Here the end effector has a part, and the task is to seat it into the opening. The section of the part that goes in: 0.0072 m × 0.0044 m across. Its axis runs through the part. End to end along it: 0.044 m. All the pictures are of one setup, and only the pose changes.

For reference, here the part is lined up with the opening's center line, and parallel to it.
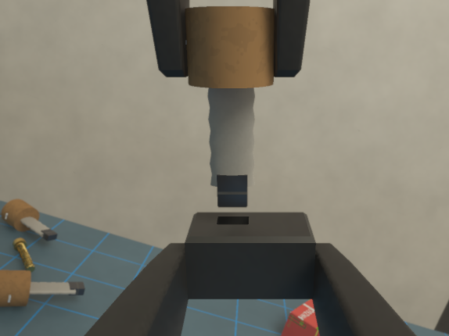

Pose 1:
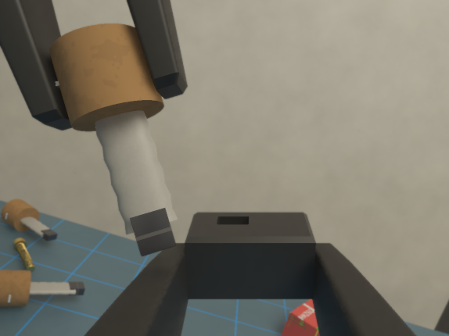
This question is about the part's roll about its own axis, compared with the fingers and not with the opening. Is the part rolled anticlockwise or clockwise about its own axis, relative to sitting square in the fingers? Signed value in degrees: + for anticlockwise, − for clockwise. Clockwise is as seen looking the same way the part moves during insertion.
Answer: 13

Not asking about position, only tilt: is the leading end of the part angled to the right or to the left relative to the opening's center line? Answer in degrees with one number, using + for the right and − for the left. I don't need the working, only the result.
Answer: 14
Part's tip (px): [159, 250]
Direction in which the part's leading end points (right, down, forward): [0.29, 0.96, -0.02]

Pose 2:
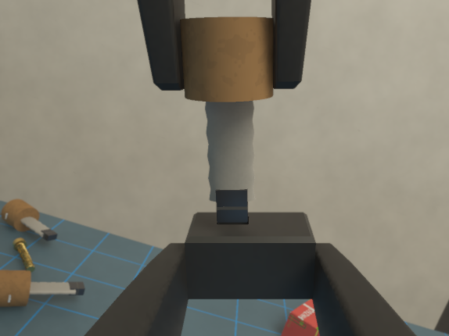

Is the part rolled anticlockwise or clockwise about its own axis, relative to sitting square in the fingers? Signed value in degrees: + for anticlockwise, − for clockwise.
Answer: 0

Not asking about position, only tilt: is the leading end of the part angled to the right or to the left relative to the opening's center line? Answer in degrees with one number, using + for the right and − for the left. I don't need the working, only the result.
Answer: 1
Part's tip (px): [232, 219]
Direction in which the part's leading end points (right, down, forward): [0.01, 0.94, 0.33]

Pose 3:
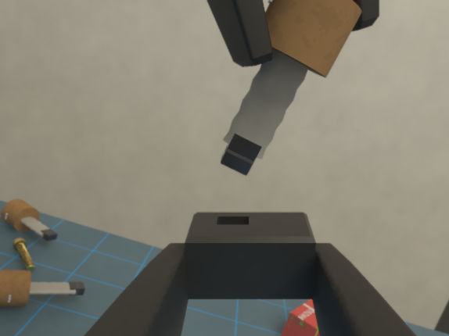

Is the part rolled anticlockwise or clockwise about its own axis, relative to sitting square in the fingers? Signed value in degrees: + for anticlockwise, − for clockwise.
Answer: -27

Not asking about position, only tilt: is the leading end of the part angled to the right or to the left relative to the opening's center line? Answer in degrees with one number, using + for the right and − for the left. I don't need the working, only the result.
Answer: -27
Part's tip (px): [233, 167]
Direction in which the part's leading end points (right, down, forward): [-0.46, 0.85, 0.25]

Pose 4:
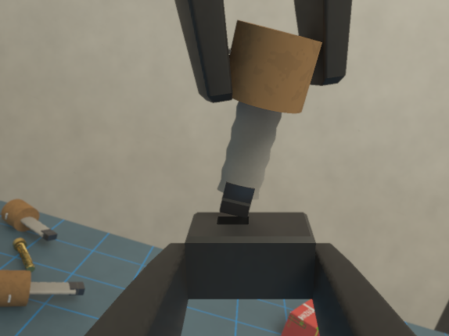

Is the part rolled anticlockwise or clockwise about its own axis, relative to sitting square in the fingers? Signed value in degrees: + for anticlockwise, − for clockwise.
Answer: -19

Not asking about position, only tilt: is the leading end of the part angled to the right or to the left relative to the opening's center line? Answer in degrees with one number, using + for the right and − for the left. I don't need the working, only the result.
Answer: -14
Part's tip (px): [233, 211]
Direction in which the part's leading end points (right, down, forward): [-0.24, 0.90, 0.36]

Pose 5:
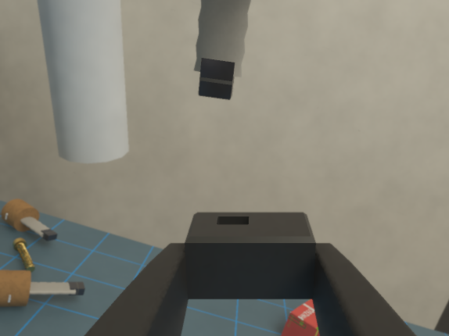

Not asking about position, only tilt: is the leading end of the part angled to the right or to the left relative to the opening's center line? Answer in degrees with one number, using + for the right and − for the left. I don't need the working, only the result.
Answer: -8
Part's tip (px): [215, 96]
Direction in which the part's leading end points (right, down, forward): [-0.13, 0.94, 0.32]

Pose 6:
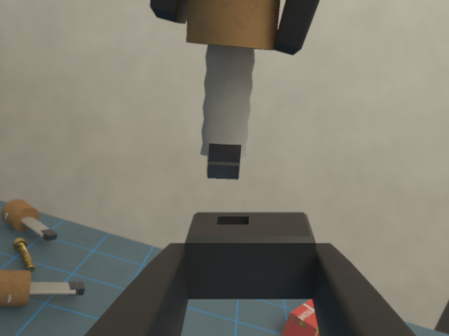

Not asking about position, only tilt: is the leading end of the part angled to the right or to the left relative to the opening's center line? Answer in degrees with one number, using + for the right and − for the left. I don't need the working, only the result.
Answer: -5
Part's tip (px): [222, 176]
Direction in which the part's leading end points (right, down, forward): [-0.09, 0.95, 0.30]

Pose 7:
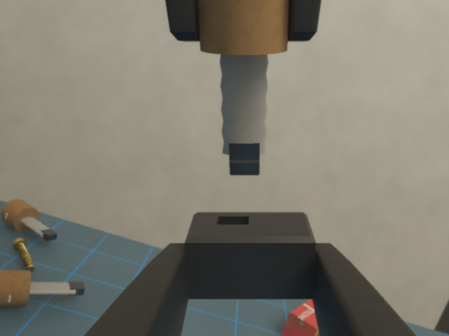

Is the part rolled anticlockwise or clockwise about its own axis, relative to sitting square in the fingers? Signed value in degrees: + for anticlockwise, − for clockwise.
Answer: 0

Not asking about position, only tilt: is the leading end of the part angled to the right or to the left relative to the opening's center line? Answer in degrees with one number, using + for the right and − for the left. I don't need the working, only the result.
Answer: 0
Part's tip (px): [244, 172]
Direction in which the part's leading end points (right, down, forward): [0.00, 0.91, 0.41]
